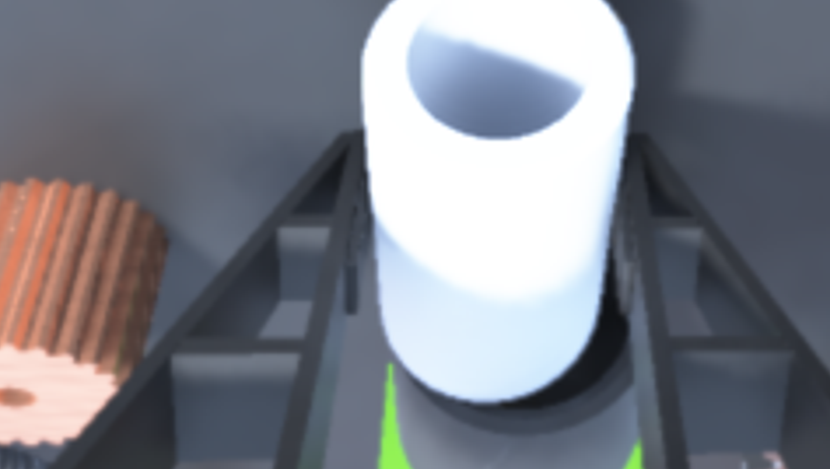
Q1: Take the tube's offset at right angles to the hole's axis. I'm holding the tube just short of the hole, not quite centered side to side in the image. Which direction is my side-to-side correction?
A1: Rightward.
